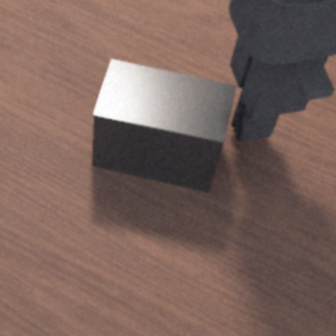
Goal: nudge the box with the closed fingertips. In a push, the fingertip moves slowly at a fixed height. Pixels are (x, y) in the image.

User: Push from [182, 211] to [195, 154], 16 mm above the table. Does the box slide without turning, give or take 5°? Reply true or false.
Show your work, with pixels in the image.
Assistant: In the image, it goes mostly up.
The center of mass is at [161, 127]. Projected to the push's height, it's at [159, 136].
The push's line passes right of the center of mass.
Pushing up, right of the center of mass, turns it counterclockwise.
Answer: false
